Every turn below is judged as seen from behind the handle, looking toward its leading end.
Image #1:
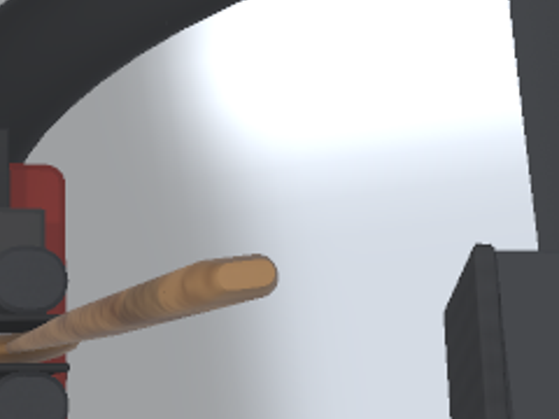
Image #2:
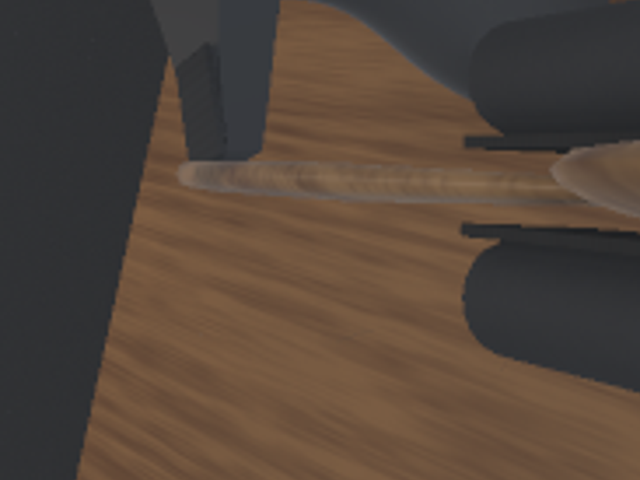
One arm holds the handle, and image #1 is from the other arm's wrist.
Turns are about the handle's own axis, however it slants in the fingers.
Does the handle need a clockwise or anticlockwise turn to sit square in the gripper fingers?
anticlockwise
